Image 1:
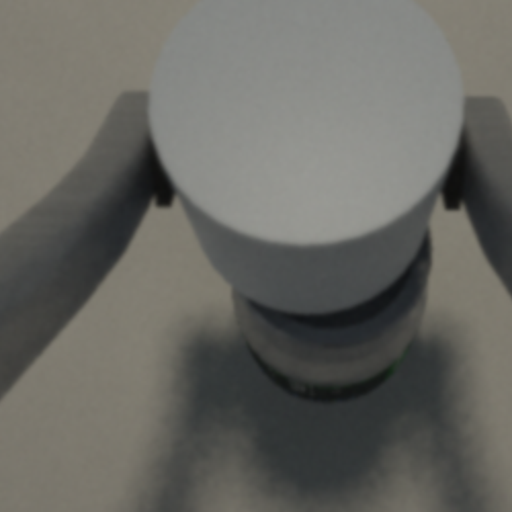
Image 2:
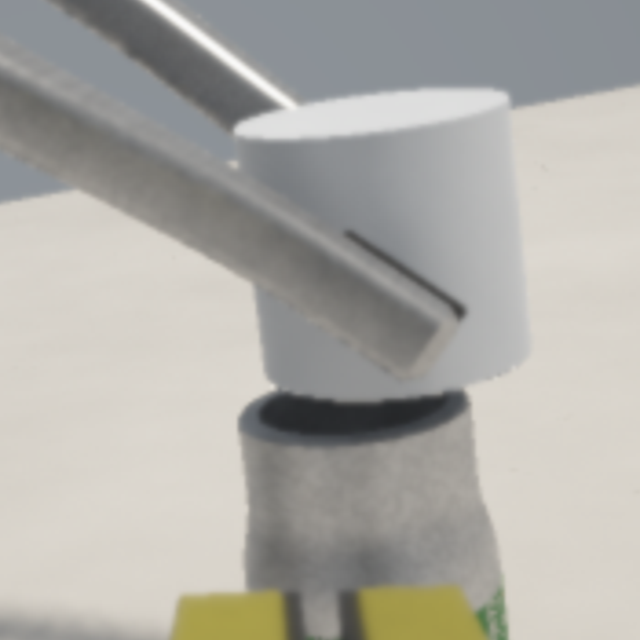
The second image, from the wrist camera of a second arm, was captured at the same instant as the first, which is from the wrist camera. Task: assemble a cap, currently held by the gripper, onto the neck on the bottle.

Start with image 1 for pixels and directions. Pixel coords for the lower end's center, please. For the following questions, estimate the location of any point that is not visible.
(311, 195)
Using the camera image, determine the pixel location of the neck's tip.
(331, 244)
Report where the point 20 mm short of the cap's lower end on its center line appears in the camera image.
(308, 137)
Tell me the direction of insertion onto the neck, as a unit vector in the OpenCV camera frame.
[-0.03, 0.42, 0.91]
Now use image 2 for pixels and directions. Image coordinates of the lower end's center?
(396, 359)
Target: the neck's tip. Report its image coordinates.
(351, 404)
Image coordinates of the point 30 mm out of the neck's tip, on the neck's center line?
(324, 171)
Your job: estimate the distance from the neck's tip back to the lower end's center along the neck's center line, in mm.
5
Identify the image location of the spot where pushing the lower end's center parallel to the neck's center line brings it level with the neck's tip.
(400, 395)
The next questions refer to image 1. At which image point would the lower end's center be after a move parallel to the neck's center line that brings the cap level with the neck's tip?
(311, 206)
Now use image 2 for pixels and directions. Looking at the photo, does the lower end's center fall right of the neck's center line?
Yes
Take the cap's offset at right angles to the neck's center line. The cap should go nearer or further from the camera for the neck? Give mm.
Nearer, 2 mm.
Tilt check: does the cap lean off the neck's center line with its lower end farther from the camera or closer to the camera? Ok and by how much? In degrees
0°
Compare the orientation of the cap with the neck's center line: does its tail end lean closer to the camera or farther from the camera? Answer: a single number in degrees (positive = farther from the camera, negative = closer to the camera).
0
